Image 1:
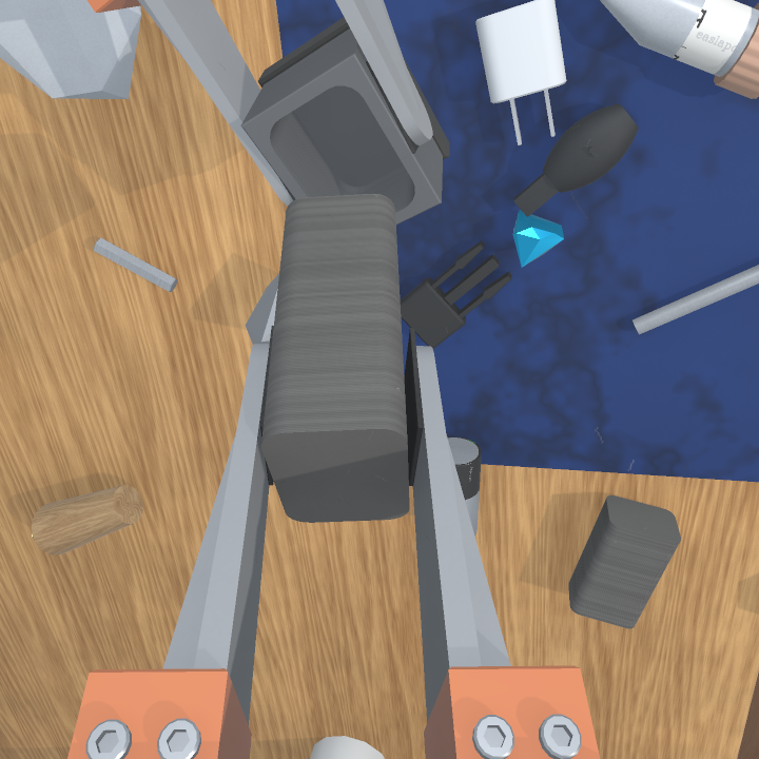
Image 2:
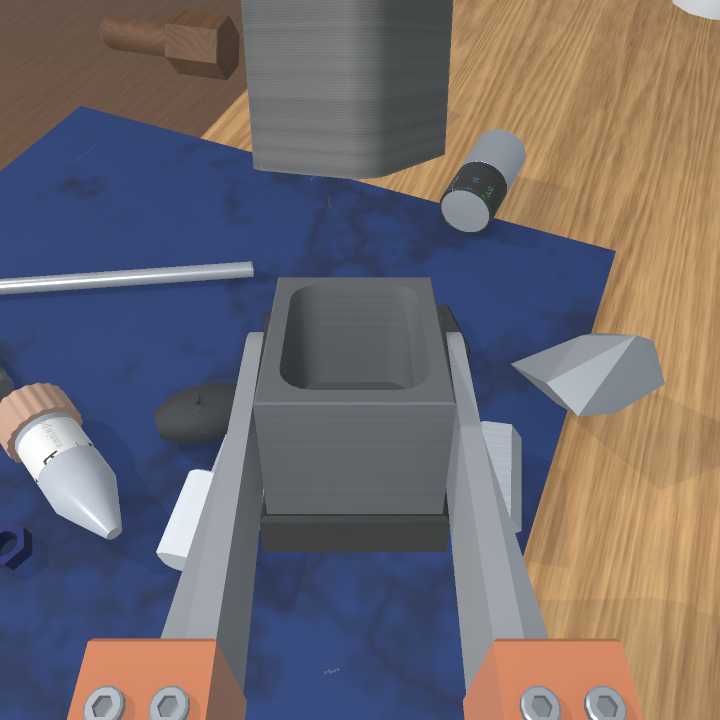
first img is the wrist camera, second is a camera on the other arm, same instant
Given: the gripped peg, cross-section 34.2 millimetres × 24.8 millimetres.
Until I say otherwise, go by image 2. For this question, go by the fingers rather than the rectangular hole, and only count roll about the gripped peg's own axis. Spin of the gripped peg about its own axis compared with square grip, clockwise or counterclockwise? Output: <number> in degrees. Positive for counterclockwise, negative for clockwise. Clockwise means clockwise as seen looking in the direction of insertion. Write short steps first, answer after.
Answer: Across its leading end, its midline runs from [297, 155] to [417, 164]
Square in the fingers, that would run from [301, 154] to [413, 165]
So it's rolled about 6° counterclockwise
So: +6
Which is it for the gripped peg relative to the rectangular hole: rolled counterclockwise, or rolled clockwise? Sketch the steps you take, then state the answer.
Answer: Across its leading end, its midline runs from [297, 155] to [417, 164]
Matched to the rectangular hole, that would run from [286, 160] to [422, 159]
So it's rolled about 29° clockwise
So: clockwise
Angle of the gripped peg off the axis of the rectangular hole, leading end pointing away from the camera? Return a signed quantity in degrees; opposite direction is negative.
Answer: -11
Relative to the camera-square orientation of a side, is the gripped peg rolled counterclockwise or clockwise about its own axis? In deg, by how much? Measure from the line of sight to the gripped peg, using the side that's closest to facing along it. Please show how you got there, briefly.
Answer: Across its leading end, its midline runs from [297, 155] to [417, 164]
Square to the camera, that would run from [286, 160] to [422, 159]
So it's rolled about 29° clockwise
So: 29° clockwise
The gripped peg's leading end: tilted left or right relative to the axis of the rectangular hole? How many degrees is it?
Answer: 0°
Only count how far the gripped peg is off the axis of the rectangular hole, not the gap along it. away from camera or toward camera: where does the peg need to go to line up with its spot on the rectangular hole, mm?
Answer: toward camera, 7.8 mm
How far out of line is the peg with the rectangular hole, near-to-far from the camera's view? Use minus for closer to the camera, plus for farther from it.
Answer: +7.8 mm
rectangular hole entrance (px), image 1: [343, 166]
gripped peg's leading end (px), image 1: [345, 254]
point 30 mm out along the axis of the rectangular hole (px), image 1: [328, 223]
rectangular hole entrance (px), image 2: [354, 330]
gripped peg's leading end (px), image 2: [354, 159]
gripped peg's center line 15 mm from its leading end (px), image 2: [354, 69]
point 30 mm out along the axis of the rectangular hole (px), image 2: [354, 188]
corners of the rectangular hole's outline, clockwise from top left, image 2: [292, 284], [417, 284], [433, 389], [275, 389]
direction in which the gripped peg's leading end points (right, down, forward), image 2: [0.01, 0.90, 0.44]
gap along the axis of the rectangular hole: 32.4 mm
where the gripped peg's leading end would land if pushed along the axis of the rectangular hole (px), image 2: [354, 310]
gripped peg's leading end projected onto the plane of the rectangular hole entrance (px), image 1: [359, 189]
